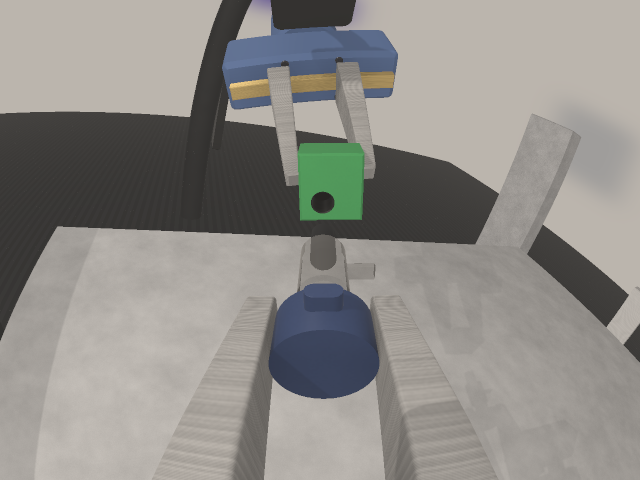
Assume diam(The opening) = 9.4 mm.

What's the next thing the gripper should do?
It's lined up and straight, so guide it straight in.
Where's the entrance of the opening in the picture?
(322, 202)
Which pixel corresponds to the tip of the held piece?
(323, 233)
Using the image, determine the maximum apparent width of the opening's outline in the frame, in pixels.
22
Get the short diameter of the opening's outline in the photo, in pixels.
20
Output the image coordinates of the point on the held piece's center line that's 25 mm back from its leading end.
(323, 273)
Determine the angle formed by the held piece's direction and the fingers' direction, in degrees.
0.0
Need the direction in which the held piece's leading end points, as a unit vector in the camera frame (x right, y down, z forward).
[0.00, -0.48, 0.88]
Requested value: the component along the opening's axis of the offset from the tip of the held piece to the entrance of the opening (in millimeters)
28.8
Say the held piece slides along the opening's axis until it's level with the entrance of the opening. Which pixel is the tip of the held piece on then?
(322, 202)
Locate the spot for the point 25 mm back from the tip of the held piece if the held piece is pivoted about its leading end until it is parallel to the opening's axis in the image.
(323, 273)
